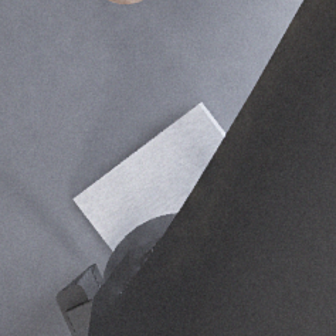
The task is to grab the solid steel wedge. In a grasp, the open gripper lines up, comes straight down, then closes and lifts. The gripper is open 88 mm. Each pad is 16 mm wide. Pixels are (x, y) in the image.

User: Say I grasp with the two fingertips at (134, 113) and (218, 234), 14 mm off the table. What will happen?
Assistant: It's held firmly, and lifts cleanly.
